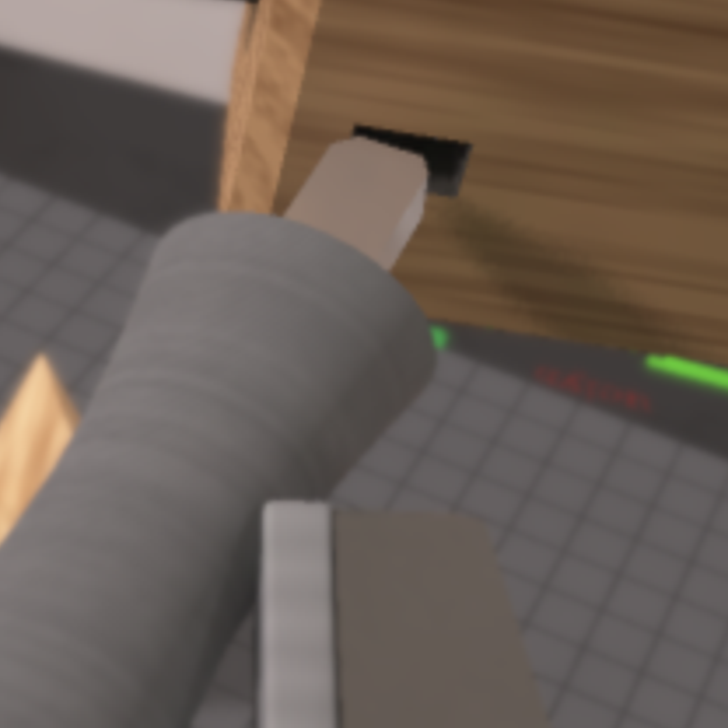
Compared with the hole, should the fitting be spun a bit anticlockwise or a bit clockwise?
clockwise
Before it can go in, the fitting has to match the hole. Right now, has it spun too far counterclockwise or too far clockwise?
counterclockwise
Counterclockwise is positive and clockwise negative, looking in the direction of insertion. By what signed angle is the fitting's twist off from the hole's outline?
+6°
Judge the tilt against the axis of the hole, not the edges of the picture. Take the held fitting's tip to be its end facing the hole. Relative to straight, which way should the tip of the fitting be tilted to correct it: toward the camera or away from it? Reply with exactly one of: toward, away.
toward
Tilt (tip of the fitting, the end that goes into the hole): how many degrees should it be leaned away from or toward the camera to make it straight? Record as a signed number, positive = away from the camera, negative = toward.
-3°
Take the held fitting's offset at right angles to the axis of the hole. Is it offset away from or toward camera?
Toward
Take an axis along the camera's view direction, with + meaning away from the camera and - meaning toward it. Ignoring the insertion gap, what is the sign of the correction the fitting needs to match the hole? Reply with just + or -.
+
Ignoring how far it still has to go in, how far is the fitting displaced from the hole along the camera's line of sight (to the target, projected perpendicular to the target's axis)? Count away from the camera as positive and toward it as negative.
-1 mm
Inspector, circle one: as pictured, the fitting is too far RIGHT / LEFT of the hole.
Left
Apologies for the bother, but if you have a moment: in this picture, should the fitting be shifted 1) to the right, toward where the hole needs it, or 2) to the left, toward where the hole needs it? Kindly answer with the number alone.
1
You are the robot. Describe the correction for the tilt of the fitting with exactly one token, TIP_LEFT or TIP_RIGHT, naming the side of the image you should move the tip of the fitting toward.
TIP_LEFT
